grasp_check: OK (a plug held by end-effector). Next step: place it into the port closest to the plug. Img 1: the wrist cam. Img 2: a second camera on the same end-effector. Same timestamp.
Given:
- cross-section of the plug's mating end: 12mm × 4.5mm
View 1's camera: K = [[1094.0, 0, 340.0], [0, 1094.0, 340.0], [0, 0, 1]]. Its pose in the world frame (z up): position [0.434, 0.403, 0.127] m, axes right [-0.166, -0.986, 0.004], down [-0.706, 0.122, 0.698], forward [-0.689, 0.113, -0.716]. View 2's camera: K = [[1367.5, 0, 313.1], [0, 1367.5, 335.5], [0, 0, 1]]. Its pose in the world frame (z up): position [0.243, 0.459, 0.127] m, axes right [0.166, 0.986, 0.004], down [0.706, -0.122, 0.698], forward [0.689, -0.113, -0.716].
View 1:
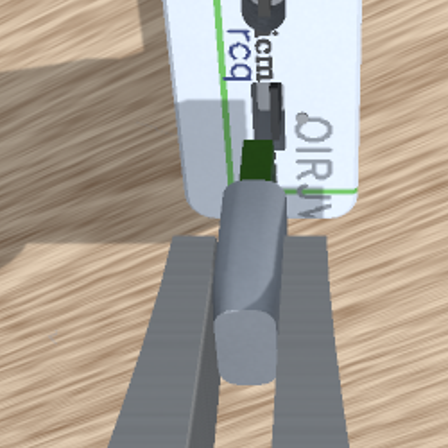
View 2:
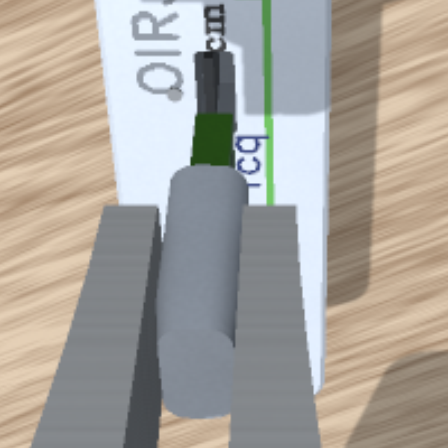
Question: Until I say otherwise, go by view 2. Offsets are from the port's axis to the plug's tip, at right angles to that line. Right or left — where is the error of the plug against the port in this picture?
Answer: Right
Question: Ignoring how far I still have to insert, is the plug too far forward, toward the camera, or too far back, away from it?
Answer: It's too far forward.
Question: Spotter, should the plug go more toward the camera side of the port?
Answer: No
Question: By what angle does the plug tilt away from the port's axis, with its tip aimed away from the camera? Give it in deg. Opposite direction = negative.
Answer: -0.2
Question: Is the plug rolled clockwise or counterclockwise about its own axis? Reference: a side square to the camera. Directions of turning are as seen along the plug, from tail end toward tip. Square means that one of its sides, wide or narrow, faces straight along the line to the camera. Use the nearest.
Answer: counterclockwise
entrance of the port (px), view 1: (268, 117)
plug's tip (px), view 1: (260, 172)
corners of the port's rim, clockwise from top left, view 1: (250, 82), (283, 82), (285, 150), (254, 150)
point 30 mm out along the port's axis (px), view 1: (259, 236)
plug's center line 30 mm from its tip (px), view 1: (249, 307)
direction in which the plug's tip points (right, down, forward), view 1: [-0.01, -0.70, 0.72]
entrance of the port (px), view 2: (216, 93)
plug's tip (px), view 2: (216, 152)
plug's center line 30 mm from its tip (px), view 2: (202, 322)
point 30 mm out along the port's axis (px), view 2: (203, 243)
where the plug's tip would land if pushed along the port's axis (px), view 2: (221, 88)
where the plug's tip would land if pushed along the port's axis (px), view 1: (264, 121)
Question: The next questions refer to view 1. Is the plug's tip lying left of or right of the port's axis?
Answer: left
